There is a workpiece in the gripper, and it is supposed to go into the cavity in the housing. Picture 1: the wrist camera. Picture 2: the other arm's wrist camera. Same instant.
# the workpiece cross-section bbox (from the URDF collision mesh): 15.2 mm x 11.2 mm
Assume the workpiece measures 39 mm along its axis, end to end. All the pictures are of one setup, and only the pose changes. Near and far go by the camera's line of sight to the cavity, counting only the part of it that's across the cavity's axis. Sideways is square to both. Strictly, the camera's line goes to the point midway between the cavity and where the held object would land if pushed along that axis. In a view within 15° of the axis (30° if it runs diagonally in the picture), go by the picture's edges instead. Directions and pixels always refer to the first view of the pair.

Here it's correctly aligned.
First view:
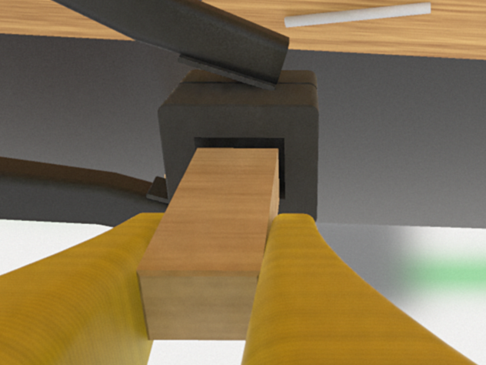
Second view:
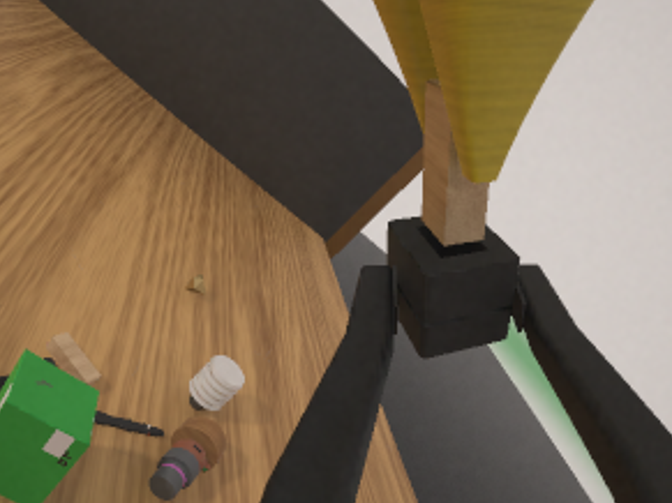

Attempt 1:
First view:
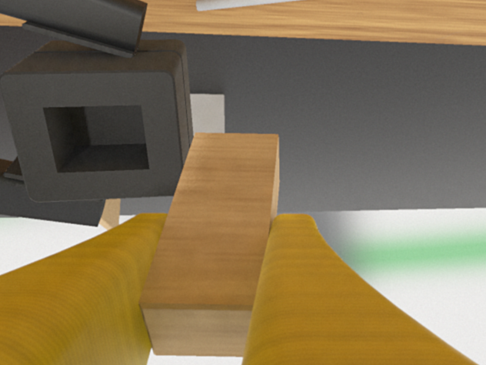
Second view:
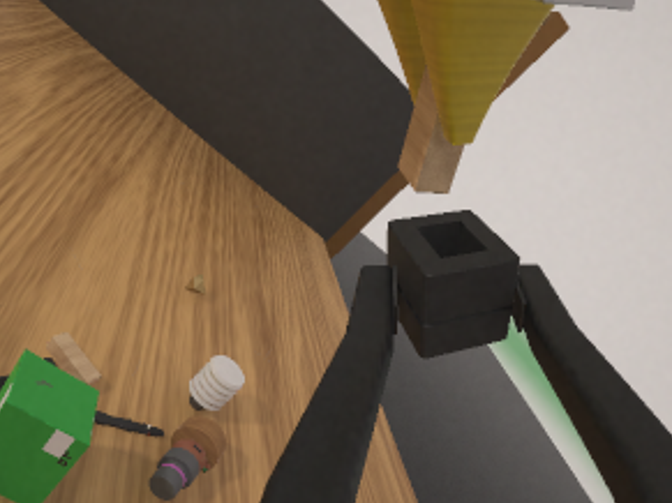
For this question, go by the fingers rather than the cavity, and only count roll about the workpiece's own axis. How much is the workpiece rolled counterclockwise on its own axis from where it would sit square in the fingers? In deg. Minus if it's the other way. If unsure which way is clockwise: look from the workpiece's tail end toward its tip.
-1
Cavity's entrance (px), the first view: (98, 139)
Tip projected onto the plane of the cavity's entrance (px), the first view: (238, 144)
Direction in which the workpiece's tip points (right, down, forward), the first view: [0.01, -0.61, 0.79]

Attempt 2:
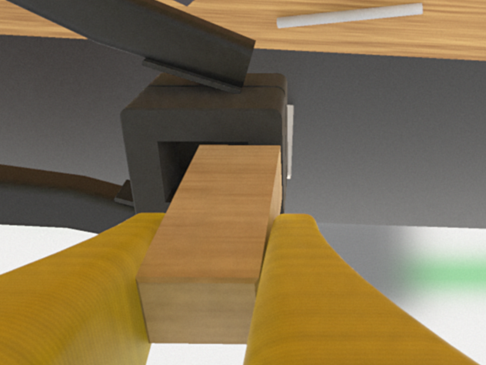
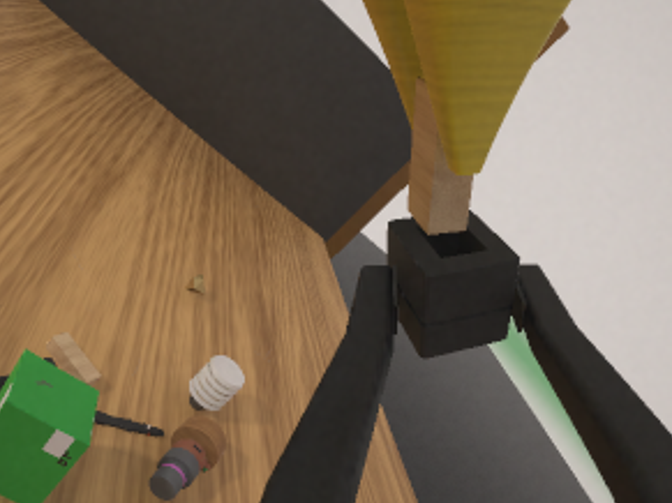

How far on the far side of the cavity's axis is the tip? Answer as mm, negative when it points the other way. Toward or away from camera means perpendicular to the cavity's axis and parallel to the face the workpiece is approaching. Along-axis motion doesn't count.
-3.9

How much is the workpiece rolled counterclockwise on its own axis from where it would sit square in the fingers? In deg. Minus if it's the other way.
+1
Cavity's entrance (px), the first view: (205, 173)
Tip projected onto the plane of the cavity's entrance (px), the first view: (243, 167)
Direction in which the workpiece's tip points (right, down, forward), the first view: [0.02, -0.46, 0.89]
